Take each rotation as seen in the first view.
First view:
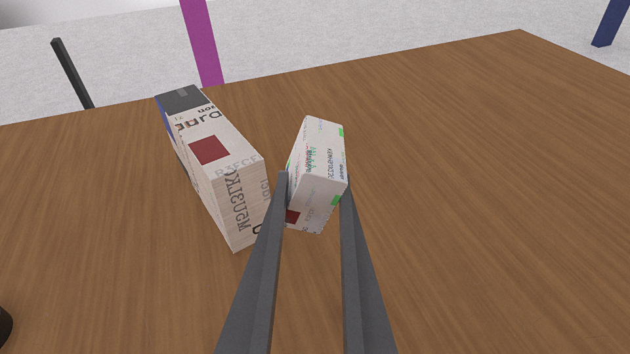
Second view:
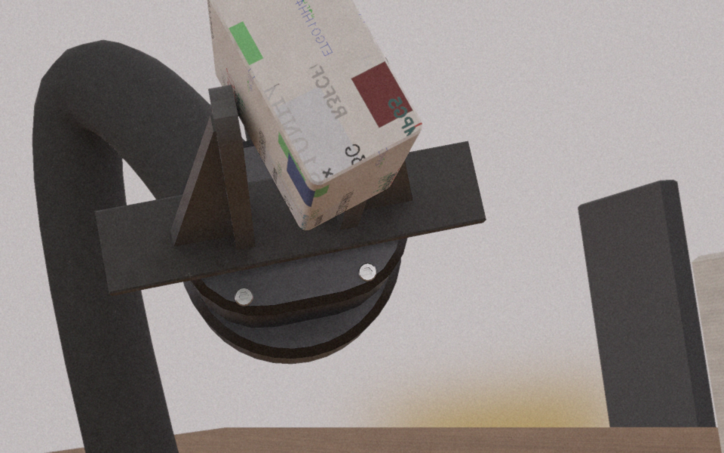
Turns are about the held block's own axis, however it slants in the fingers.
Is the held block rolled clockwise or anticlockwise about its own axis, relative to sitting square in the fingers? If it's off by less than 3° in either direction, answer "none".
Clockwise
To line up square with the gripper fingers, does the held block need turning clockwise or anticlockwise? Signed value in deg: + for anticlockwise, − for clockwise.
17
